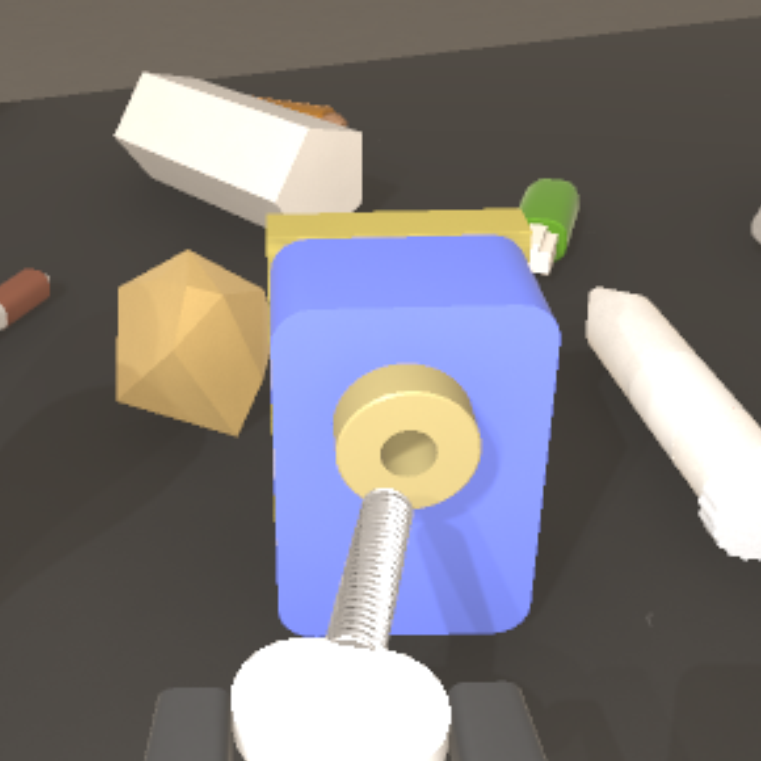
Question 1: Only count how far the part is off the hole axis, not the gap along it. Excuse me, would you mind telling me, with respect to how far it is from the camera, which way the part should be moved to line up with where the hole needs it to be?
Nearer the camera
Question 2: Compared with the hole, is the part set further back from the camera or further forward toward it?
Further back
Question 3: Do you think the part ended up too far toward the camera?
No
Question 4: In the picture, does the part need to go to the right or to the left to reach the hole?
It needs to go to the right.
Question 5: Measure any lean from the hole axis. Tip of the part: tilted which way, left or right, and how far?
14° to the right
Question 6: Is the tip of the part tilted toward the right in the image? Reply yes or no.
yes
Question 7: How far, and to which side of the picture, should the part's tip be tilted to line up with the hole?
14° to the left
